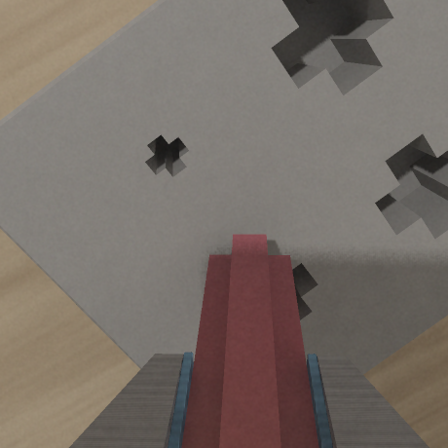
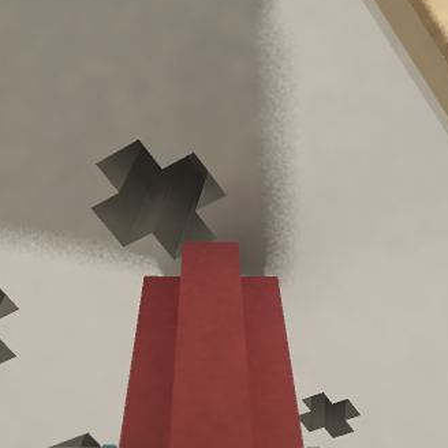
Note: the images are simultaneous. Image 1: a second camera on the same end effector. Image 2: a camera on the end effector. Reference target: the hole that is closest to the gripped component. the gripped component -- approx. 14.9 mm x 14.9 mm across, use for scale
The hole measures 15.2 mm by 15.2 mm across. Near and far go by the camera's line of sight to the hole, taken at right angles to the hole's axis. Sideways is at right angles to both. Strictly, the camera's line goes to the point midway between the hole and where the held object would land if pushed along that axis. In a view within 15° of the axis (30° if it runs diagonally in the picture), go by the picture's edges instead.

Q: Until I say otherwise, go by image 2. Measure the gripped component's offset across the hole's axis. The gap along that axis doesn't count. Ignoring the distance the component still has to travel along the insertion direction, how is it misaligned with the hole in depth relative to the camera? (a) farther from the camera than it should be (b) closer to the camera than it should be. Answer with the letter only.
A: a

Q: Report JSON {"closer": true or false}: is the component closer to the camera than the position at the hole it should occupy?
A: {"closer": false}

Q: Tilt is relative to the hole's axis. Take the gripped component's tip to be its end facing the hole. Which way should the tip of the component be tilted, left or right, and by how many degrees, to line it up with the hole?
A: Right, 7.4 degrees

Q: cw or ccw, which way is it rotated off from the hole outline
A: cw

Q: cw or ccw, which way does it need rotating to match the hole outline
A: ccw

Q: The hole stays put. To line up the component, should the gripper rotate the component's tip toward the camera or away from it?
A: Rotate the tip 8.9° toward the camera.

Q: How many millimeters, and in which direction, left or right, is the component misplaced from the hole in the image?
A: 9.2 mm, right
